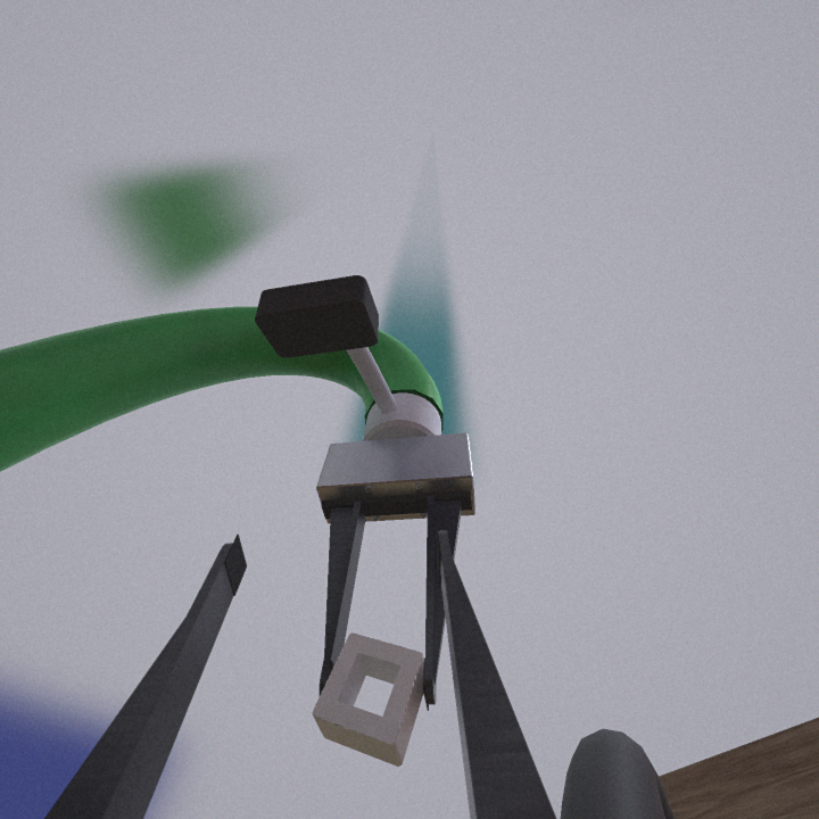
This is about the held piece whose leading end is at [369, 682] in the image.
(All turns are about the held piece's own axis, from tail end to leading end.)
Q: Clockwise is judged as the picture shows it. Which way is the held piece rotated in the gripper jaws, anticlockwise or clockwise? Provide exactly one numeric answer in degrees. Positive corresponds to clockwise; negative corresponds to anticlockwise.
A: +17
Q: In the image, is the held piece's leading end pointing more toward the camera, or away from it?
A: toward
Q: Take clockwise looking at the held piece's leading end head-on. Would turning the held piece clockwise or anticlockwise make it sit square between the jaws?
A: anticlockwise
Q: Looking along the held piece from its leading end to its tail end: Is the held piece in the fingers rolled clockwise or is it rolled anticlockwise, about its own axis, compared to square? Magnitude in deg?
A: clockwise, 17 degrees
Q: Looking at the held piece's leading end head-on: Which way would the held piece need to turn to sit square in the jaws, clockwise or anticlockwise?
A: anticlockwise
